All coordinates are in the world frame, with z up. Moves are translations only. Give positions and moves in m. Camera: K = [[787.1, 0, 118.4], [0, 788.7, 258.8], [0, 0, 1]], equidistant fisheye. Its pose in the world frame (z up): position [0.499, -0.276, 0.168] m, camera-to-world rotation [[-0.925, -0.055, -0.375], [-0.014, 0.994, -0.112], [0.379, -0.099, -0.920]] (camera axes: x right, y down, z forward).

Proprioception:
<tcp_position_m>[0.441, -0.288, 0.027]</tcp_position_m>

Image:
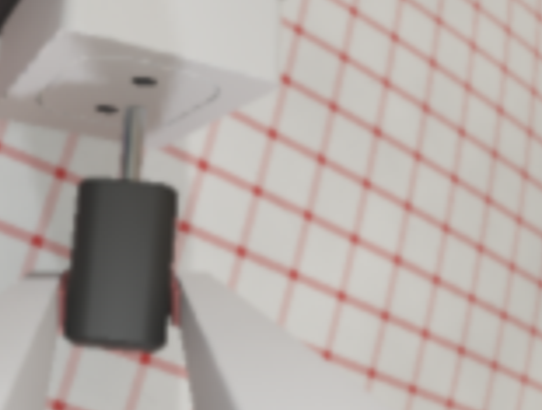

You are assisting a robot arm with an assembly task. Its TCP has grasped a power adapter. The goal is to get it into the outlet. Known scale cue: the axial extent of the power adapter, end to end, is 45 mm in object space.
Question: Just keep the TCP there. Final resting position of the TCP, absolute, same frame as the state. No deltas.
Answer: [0.441, -0.288, 0.027]
